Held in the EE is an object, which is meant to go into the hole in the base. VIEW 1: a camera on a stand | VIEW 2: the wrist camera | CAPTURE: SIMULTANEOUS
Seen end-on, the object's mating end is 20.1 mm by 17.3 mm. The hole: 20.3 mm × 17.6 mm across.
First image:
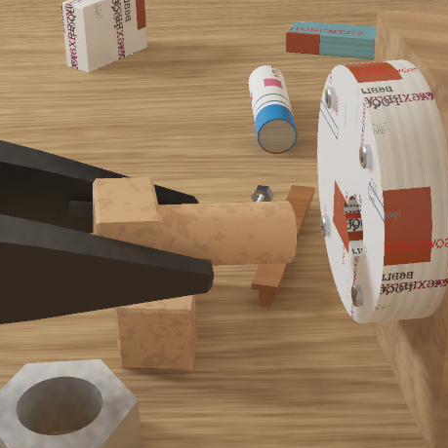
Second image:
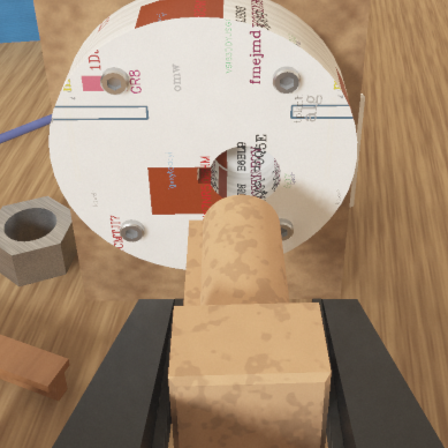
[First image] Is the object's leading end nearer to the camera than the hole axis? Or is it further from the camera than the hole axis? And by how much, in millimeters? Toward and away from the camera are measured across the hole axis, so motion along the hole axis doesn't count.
1.1 mm further

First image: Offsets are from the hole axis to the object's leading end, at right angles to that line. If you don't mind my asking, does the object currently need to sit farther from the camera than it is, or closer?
closer

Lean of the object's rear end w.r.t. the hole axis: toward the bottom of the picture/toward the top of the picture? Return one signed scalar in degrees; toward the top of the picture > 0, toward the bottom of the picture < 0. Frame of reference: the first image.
3

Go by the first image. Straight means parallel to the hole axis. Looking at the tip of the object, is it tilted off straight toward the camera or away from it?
Away

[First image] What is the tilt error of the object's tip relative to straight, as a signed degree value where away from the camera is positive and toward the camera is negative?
+3°
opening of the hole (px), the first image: (354, 227)
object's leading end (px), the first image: (289, 231)
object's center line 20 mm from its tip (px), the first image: (218, 234)
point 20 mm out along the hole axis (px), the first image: (283, 233)
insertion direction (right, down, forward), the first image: [1.00, -0.09, 0.04]
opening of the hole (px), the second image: (245, 175)
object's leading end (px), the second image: (240, 225)
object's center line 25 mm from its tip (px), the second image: (244, 304)
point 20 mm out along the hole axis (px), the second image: (245, 230)
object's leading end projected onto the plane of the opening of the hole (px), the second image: (240, 177)
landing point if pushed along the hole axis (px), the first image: (353, 226)

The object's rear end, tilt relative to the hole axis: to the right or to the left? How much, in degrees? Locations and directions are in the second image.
1° right
